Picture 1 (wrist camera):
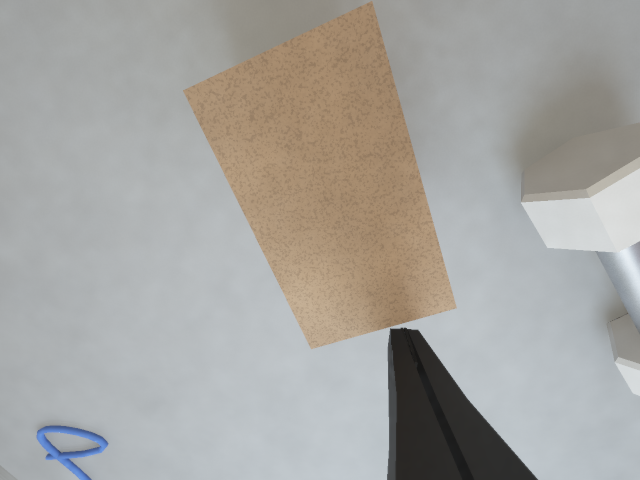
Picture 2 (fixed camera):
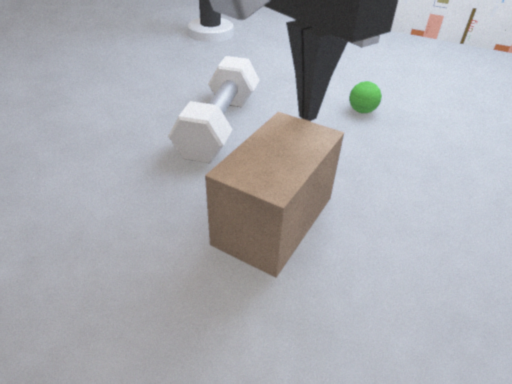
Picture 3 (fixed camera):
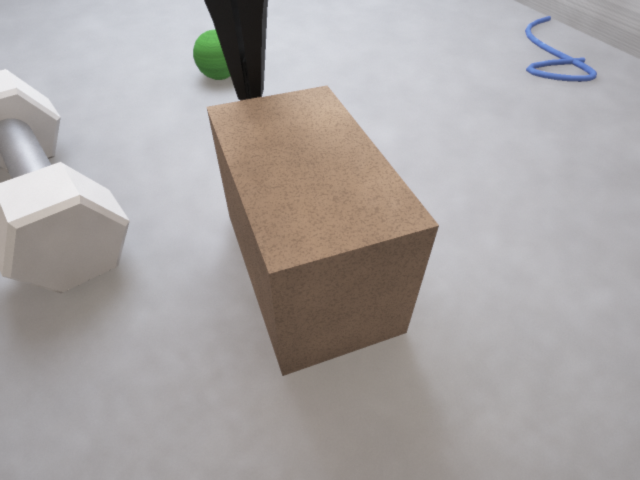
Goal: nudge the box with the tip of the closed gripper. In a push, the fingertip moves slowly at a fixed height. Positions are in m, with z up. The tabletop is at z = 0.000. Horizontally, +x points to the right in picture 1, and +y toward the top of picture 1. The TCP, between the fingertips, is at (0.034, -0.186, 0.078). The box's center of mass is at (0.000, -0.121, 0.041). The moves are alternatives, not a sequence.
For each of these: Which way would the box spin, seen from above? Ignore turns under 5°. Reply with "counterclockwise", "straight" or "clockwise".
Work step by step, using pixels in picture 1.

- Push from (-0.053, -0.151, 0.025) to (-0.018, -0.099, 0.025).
Center of mass: (335, 188)
Path: (247, 229) to (303, 140)
Looking along the push, its line passes 0.027 m left of the center of mass.
Pushing on the left turns it clockwise.
Answer: clockwise

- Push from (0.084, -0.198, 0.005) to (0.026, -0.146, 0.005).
Center of mass: (335, 188)
Path: (452, 285) to (374, 213)
Looking along the push, its line passes 0.001 m left of the center of mass.
That leaves almost no lever to turn it.
Answer: straight
